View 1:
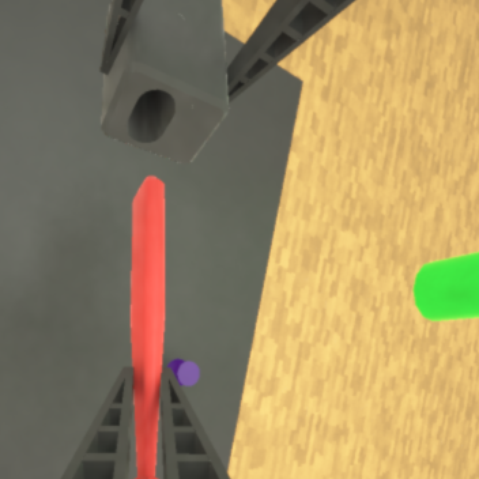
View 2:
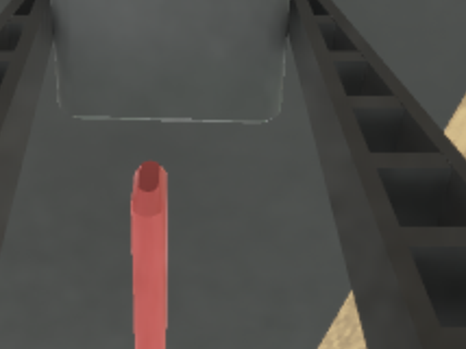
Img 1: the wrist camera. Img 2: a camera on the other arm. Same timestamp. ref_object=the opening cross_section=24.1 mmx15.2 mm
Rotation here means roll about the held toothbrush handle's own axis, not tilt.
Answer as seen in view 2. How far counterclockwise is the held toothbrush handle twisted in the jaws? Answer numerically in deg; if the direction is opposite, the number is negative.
25
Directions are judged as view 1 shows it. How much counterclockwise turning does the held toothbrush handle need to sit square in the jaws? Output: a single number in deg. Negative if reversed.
25
